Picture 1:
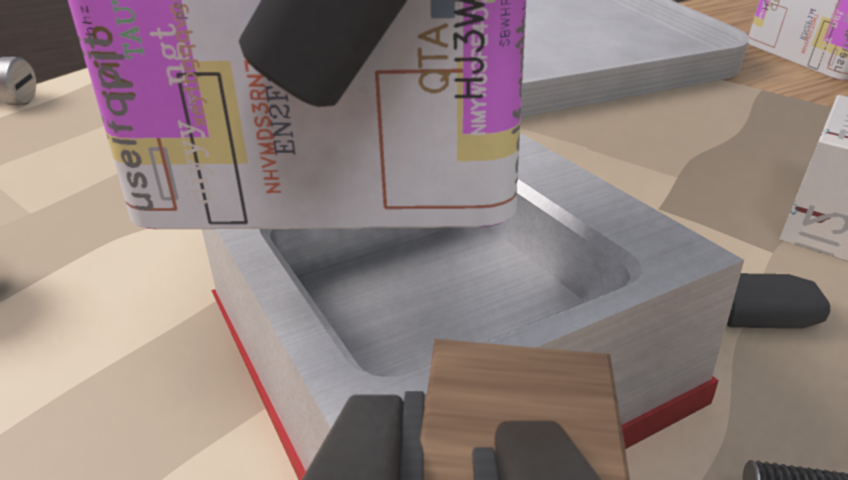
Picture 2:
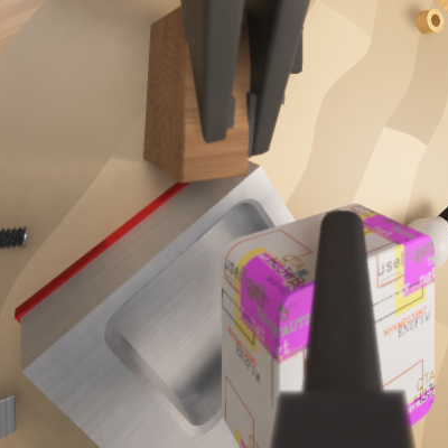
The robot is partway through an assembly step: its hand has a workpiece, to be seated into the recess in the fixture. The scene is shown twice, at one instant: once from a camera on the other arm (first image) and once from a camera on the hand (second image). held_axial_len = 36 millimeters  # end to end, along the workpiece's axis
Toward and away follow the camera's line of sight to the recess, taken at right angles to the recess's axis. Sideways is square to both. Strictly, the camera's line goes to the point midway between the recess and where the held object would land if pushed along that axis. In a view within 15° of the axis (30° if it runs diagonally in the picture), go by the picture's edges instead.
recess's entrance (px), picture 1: (439, 243)
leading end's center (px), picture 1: (343, 150)
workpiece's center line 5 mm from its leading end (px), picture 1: (341, 124)
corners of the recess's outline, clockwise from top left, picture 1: (261, 219), (480, 160), (645, 270), (372, 378)
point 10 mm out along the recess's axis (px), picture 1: (438, 202)
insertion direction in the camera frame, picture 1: [0.02, 0.85, 0.53]
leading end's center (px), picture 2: (300, 300)
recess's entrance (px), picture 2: (226, 311)
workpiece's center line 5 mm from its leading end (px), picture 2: (308, 307)
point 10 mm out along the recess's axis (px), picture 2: (237, 325)
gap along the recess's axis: 25.8 mm
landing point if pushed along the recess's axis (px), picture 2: (266, 271)
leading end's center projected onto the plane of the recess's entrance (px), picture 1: (355, 268)
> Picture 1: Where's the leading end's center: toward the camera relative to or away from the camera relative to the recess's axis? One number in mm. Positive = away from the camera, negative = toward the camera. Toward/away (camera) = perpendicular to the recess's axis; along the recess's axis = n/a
-7.7
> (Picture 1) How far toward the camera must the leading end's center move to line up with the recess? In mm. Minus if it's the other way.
-7.7
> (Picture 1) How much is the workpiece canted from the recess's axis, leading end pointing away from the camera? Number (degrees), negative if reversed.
-1
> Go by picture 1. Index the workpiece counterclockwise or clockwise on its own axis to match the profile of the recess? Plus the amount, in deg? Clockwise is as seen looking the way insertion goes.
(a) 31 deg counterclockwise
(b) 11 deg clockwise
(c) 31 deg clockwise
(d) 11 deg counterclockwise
a
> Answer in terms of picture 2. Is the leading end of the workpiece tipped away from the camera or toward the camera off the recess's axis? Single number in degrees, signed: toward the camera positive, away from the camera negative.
1
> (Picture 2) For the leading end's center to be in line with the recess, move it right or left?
left
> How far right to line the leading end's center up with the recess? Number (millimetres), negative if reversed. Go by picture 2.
-19.1
